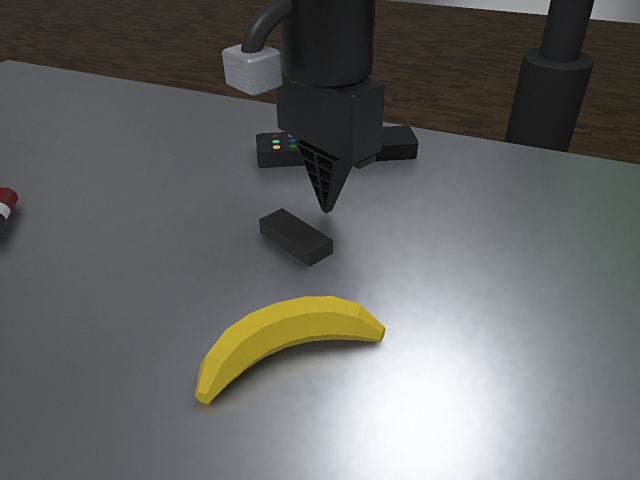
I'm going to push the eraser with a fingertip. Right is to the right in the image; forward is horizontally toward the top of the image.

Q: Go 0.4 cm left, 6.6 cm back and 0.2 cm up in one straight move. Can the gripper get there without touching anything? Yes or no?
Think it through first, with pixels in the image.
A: Path of the gripper's tip: (327, 210) to (322, 258)
Height above the table: 0.5 cm to 0.6 cm
After 4.0 cm, a finger hits the eraser at (323, 234).
Answer: No
